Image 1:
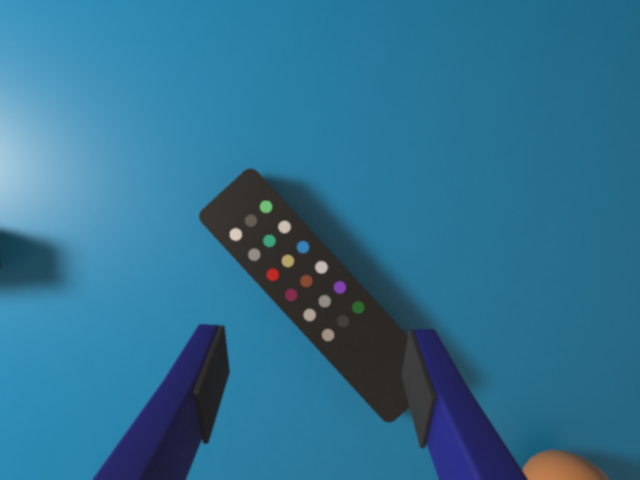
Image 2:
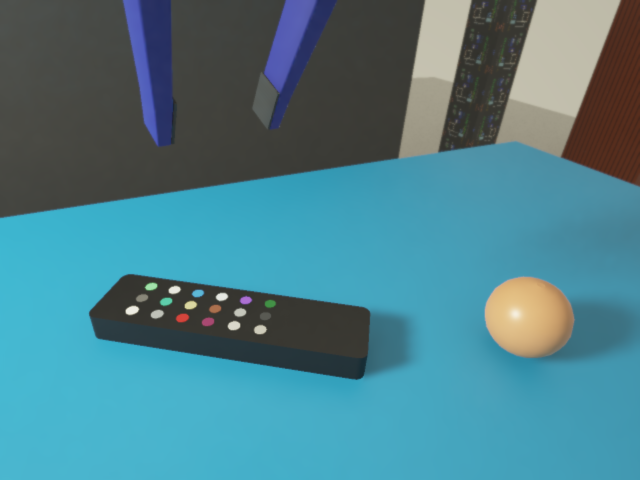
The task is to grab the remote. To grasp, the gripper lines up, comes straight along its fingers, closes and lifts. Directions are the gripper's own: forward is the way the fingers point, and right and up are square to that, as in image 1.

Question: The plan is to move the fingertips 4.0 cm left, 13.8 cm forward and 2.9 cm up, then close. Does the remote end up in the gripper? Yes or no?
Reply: No

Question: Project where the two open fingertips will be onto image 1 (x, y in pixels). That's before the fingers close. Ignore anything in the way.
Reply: (209, 141) and (293, 143)

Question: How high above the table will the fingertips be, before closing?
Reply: 2.0 cm

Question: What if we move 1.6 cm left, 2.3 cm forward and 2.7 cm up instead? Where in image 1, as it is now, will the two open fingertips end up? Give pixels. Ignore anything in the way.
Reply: (182, 223) and (345, 227)

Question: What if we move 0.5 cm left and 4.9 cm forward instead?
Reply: (244, 261) and (367, 264)
